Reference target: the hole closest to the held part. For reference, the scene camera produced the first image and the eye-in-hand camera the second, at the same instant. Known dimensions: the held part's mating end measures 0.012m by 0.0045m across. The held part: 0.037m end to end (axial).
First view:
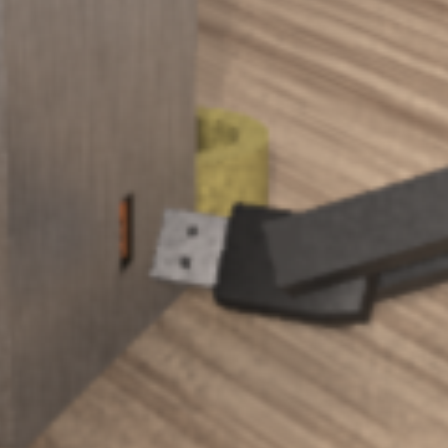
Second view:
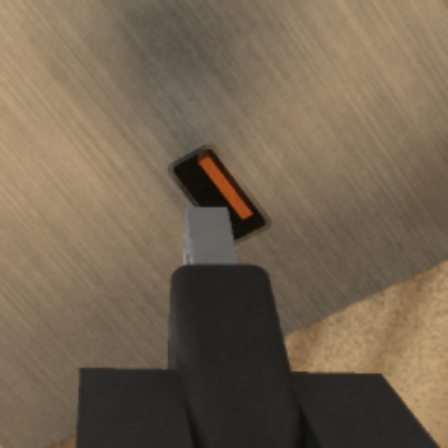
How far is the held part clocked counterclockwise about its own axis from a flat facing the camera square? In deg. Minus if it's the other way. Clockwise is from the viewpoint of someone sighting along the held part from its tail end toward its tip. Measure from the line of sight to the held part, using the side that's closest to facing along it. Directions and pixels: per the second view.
-9

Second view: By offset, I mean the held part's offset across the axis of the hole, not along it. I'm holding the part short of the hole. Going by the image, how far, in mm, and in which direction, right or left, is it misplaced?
2.7 mm, left

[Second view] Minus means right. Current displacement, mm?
2.7 mm

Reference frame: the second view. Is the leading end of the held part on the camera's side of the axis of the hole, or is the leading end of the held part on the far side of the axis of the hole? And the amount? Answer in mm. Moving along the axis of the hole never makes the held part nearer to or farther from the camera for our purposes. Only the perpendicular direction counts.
Far side, 1.1 mm

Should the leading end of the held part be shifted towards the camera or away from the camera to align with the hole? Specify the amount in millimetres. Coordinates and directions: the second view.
Towards, 1.1 mm

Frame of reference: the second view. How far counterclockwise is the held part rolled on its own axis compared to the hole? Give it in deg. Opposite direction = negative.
-34

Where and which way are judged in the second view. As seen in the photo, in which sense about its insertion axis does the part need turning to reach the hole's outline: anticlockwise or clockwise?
anticlockwise
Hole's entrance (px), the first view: (126, 232)
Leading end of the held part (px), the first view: (161, 244)
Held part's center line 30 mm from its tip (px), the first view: (333, 273)
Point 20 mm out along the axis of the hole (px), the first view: (237, 250)
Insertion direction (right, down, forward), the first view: [-0.88, -0.15, 0.46]
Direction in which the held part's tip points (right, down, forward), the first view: [-0.88, -0.15, 0.46]
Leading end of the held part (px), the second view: (203, 250)
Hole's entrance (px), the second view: (220, 196)
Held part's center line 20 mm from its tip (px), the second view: (225, 395)
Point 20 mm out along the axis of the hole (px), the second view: (243, 321)
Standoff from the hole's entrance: 7.7 mm
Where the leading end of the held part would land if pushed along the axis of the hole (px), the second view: (197, 207)
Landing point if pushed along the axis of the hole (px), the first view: (119, 237)
